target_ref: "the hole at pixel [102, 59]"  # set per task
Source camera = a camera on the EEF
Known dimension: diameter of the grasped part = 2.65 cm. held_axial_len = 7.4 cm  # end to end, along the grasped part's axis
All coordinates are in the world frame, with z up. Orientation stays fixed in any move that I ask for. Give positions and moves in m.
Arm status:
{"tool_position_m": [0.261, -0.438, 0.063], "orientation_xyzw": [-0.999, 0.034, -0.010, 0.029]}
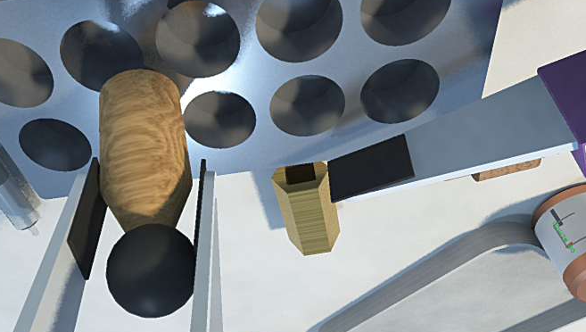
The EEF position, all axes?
[0.261, -0.438, 0.063]
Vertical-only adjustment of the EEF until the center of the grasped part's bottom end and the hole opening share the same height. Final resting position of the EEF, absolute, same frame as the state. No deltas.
[0.261, -0.438, 0.059]
